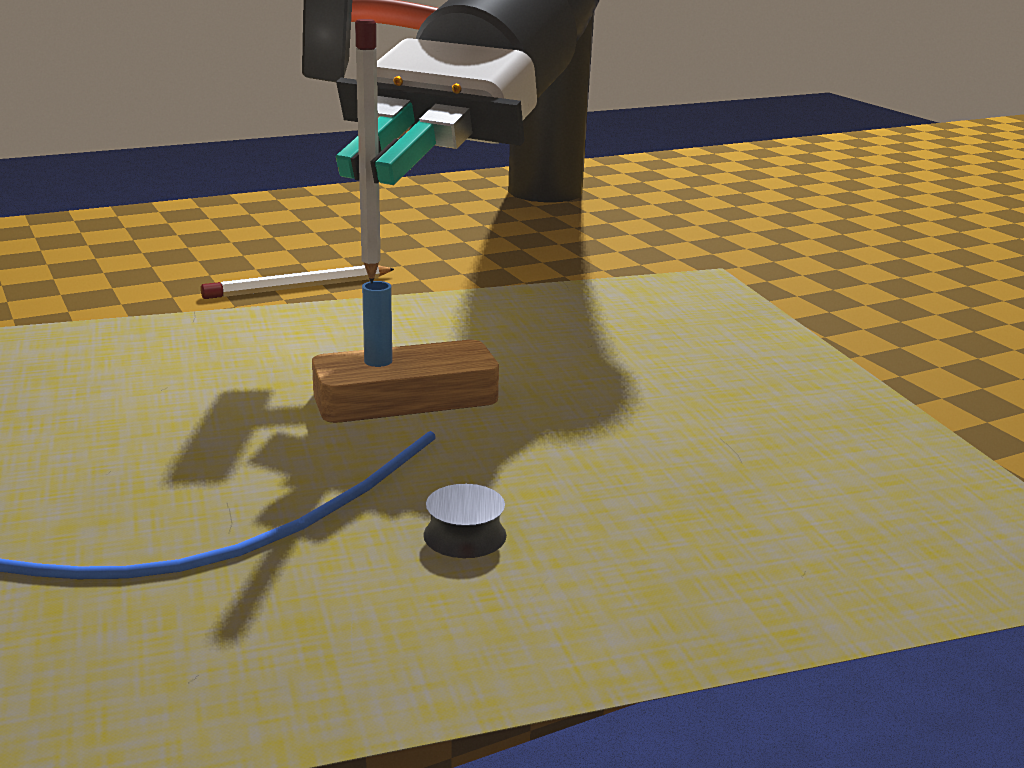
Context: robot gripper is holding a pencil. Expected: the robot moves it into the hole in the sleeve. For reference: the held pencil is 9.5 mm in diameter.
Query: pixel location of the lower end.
(371, 283)
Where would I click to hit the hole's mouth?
(376, 285)
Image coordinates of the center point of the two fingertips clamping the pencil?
(363, 171)
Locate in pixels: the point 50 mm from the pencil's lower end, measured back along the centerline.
(369, 185)
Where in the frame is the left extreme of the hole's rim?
(364, 286)
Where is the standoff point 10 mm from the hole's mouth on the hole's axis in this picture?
(376, 266)
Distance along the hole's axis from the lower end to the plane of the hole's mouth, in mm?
1 mm
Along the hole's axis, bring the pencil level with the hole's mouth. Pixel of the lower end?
(371, 285)
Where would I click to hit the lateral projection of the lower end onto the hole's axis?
(376, 283)
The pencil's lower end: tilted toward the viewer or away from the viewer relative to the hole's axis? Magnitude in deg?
0°
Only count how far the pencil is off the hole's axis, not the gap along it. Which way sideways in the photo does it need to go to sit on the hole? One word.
right
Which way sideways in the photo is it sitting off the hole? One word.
left
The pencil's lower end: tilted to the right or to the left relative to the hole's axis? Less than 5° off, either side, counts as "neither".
neither
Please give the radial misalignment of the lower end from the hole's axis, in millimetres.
3 mm
